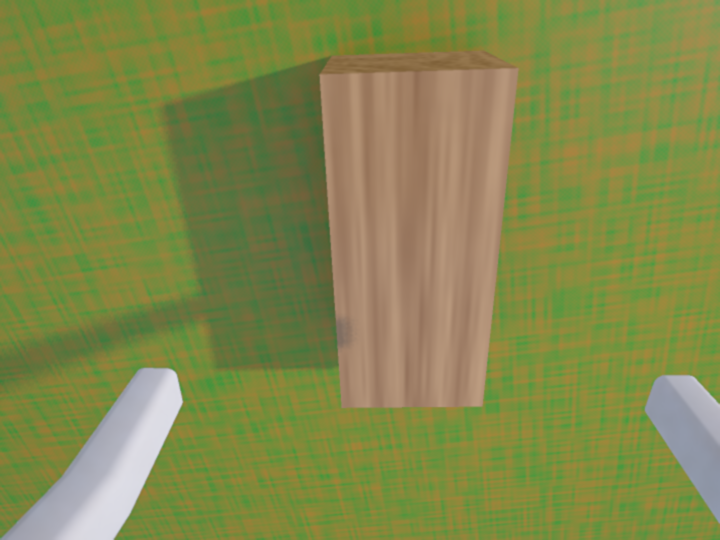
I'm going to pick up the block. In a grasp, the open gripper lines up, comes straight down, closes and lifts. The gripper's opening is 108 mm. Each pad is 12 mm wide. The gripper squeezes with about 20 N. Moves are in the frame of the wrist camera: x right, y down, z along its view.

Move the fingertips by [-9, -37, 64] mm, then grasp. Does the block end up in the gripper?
Yes.

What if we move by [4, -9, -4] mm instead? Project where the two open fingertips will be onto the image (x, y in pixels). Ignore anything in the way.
[191, 351] and [680, 358]
